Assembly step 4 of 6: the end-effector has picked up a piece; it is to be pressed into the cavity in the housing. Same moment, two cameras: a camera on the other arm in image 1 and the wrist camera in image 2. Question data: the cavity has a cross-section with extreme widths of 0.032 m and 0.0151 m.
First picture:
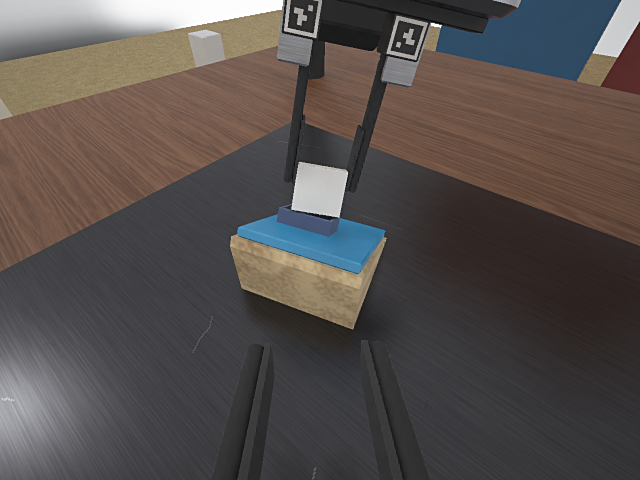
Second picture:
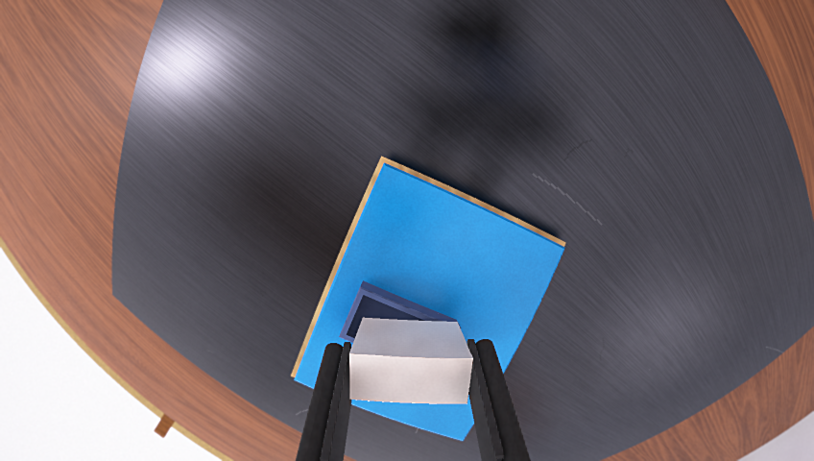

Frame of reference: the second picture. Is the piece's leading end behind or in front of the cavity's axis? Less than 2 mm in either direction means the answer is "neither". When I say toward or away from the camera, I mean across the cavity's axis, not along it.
neither

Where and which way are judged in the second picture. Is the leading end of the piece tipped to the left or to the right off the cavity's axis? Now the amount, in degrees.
right, 1 deg

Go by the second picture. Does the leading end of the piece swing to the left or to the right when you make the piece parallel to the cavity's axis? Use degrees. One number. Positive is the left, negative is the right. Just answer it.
1

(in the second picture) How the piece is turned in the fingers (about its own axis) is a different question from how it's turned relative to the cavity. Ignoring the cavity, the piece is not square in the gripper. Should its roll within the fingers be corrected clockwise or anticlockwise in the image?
Anticlockwise

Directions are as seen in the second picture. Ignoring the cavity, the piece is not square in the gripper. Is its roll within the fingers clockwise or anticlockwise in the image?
Clockwise

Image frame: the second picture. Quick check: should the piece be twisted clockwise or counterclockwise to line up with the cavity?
clockwise

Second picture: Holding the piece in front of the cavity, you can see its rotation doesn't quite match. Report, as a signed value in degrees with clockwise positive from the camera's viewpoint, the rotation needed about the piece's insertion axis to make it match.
+21 degrees
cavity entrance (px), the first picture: [310, 212]
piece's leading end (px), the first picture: [315, 211]
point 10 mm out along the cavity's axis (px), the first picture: [313, 197]
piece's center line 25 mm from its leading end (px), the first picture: [321, 172]
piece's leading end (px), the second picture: [409, 339]
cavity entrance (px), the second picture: [399, 334]
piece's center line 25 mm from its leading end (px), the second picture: [410, 374]
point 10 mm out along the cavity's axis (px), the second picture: [400, 345]
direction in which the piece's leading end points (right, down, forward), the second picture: [0.00, -0.07, 1.00]
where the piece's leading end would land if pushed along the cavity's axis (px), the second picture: [408, 337]
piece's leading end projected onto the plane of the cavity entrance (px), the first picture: [314, 213]

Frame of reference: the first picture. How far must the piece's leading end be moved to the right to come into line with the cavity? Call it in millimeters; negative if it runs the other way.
-3.1

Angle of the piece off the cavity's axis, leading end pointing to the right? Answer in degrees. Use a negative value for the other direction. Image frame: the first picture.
1
